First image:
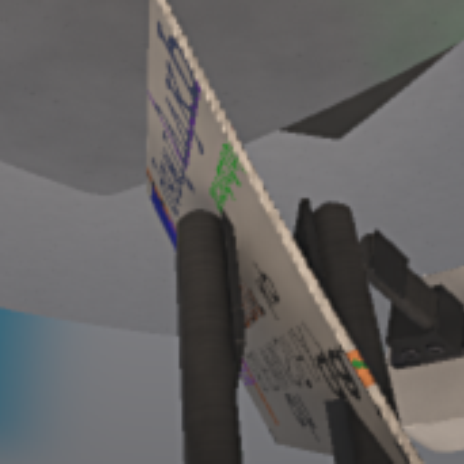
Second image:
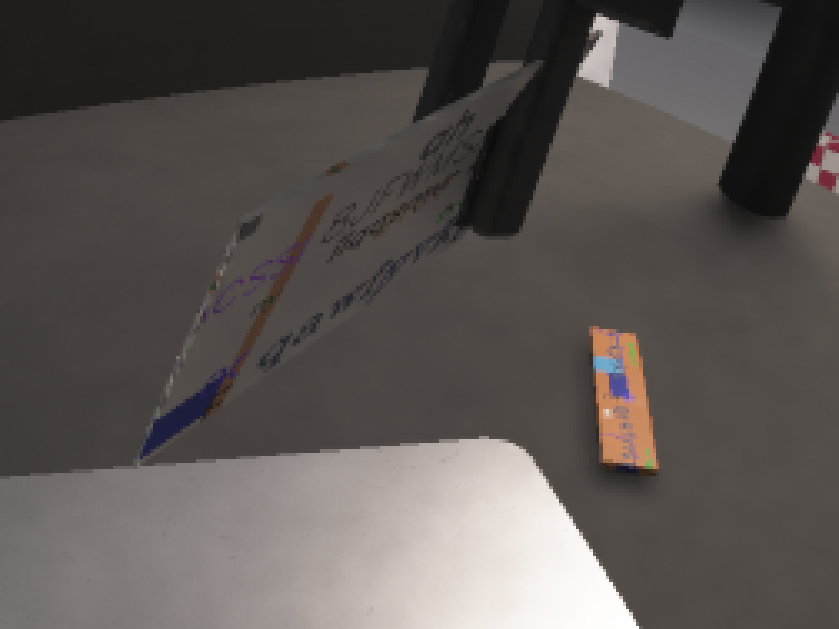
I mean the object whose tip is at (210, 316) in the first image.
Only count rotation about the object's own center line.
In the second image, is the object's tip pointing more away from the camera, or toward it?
Toward
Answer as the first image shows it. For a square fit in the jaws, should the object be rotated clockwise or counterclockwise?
Clockwise
